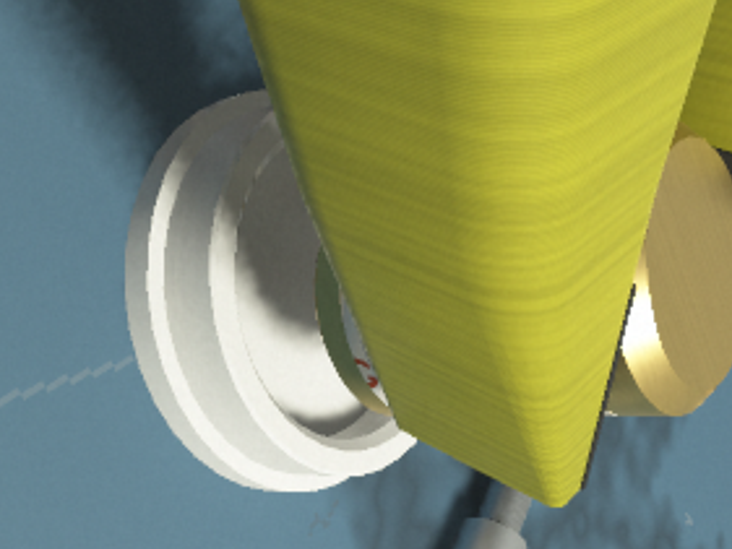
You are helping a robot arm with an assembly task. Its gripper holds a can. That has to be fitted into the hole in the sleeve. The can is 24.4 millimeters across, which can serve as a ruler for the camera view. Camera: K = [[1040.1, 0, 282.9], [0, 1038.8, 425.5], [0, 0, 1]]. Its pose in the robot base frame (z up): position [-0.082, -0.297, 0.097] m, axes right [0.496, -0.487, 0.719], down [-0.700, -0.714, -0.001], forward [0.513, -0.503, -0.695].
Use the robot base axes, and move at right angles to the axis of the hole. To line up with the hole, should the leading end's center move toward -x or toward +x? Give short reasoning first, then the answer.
Move toward the bottom of the picture ≈ -1.5 mm, along [-0.57, -0.82, 0.00]
Move away from the viewer ≈ 4.1 mm, along [0.82, -0.57, 0.00]
x: -1.5 × -0.57 + 4.1 × 0.82 = 4.2 mm
Answer: +x
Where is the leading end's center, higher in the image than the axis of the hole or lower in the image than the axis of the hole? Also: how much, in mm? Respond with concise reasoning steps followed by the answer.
Leading end at (380, 298), hole at (353, 287)
Gap along the axis ≈ 6.9 mm
Pushed straight in, it lands at (330, 303)
Its miss has a component of 13.9 px toward the bottom of the picture
Scale that way ≈ 9.28 px/mm
Offset = 13.9 / 9.28 = 1.5 mm
Answer: 1.5 mm lower
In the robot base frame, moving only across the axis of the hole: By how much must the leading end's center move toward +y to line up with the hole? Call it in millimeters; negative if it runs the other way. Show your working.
Move toward the bottom of the picture ≈ -1.5 mm, along [-0.57, -0.82, 0.00]
Move away from the viewer ≈ 4.1 mm, along [0.82, -0.57, 0.00]
y: -1.5 × -0.82 + 4.1 × -0.57 = -1.1 mm
Answer: -1.1
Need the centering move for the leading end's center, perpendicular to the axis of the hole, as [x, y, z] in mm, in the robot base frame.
[4.3, -1.1, 0.0]
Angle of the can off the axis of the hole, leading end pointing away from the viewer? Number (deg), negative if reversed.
0
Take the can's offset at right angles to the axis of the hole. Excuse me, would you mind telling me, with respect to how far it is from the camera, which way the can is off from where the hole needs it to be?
Too near the camera
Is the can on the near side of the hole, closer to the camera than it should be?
Yes
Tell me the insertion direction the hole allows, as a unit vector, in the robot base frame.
[0.00, 0.00, -1.00]
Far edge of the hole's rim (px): (441, 277)
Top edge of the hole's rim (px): (337, 131)
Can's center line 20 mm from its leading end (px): (556, 280)
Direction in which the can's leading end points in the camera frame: [-0.72, 0.00, 0.69]
